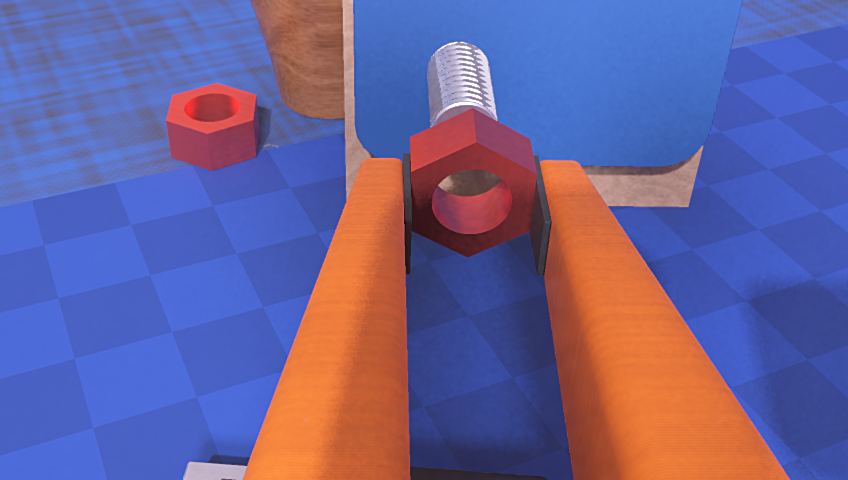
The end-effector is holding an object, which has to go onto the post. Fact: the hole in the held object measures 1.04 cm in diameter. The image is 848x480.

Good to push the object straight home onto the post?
Yes. It's lined up and straight, so slide it straight on.
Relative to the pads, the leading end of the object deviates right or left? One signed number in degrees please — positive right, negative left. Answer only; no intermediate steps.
0.2
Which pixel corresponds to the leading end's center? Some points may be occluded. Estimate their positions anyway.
(468, 165)
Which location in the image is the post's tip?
(464, 131)
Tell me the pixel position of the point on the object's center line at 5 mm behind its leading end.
(470, 186)
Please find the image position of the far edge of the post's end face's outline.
(467, 159)
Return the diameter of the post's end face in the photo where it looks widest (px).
67 px
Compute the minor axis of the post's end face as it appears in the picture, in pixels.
56 px
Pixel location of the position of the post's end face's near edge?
(461, 103)
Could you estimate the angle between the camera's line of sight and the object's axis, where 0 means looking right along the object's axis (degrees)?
34.3°
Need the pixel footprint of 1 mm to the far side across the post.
5.9
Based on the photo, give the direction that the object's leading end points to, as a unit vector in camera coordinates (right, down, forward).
[-0.02, -0.62, 0.78]
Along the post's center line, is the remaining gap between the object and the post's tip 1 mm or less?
no
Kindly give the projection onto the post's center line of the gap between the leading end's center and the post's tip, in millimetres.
8.6 mm
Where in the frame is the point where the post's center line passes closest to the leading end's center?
(468, 166)
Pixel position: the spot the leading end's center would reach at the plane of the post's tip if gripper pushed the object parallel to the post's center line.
(464, 131)
